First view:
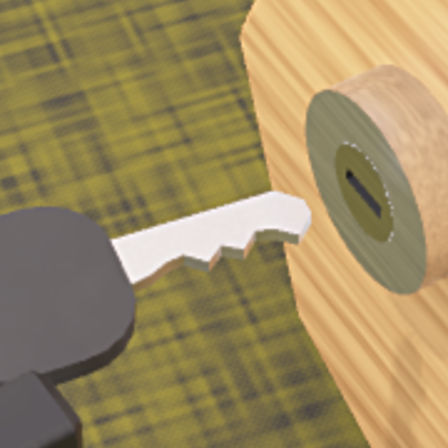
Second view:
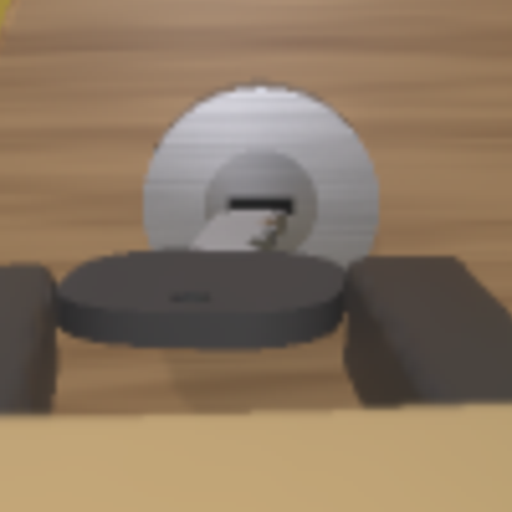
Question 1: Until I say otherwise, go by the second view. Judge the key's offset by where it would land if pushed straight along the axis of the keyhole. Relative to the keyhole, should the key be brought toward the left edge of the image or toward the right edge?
It should be brought toward the right edge.
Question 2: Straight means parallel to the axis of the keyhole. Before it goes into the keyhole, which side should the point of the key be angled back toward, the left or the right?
It should be angled back toward the left.
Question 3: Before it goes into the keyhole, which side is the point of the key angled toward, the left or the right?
It's angled toward the right.
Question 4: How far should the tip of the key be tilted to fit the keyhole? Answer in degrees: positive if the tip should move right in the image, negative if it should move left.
-8°
